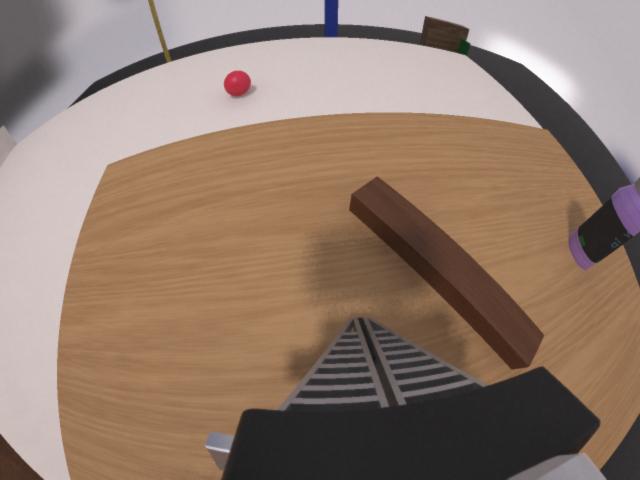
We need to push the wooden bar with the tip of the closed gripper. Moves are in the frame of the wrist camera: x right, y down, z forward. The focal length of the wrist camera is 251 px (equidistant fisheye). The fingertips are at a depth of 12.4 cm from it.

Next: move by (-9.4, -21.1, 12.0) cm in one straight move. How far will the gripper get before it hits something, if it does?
All the way
